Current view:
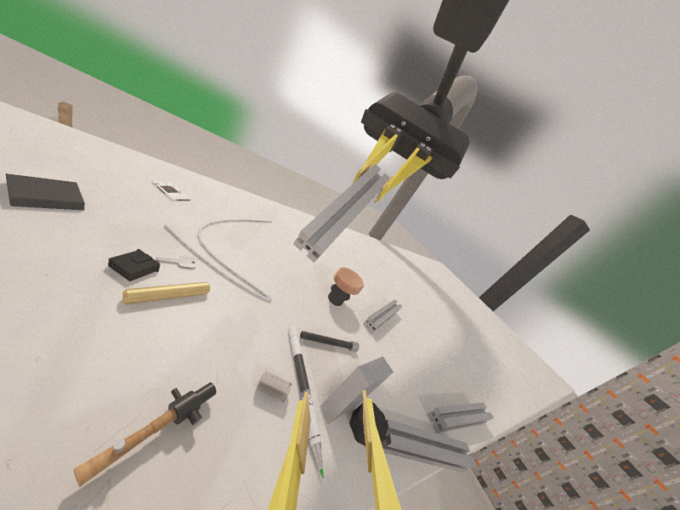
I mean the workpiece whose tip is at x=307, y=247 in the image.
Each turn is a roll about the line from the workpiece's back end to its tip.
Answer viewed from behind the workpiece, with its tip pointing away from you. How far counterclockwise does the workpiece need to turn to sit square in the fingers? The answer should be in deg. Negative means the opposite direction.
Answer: -11
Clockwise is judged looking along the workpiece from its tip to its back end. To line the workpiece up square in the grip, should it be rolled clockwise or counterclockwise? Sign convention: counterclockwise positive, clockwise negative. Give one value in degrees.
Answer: +11
